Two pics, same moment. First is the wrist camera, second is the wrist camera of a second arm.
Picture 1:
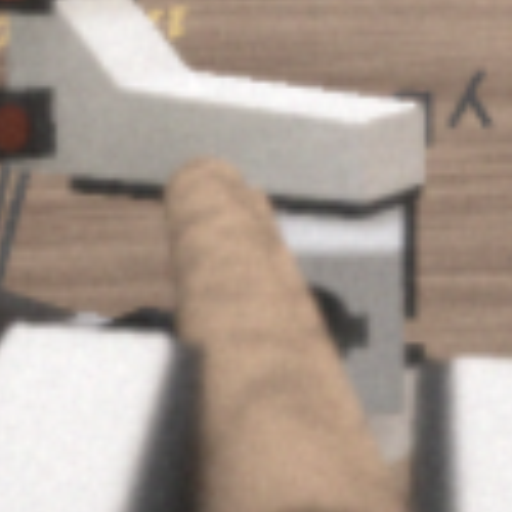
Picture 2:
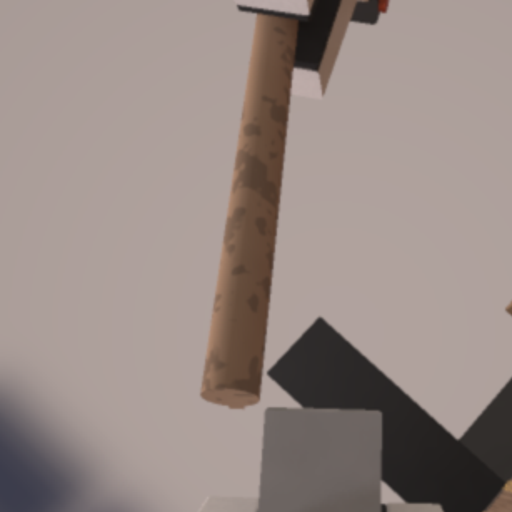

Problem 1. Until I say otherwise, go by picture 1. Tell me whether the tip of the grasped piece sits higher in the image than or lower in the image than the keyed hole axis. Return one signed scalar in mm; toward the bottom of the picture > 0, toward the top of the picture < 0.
-11.1
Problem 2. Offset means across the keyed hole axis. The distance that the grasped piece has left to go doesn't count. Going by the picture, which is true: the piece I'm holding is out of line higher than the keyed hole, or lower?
higher
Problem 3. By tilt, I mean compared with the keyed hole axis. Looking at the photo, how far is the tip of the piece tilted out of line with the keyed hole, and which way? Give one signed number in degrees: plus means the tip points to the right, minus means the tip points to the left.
-9°
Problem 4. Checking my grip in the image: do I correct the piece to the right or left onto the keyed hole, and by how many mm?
Right, 8.3 mm
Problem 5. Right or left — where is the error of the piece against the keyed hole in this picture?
Left
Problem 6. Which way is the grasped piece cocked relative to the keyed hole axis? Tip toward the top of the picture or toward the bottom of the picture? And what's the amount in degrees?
0°
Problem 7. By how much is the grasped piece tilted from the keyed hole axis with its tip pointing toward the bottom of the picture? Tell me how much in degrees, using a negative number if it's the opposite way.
0
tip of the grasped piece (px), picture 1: (205, 199)
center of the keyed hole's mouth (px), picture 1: (305, 332)
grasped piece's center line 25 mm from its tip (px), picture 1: (222, 267)
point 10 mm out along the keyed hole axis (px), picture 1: (298, 366)
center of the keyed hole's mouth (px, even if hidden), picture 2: (325, 416)
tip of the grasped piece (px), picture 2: (230, 397)
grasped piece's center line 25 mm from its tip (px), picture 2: (251, 225)
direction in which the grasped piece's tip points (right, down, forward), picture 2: [-0.04, 0.91, -0.42]
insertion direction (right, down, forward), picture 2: [-0.03, 0.96, -0.26]
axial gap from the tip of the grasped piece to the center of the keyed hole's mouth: 0.9 mm
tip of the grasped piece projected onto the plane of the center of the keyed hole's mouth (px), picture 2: (229, 405)
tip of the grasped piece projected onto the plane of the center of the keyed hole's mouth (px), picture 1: (206, 197)
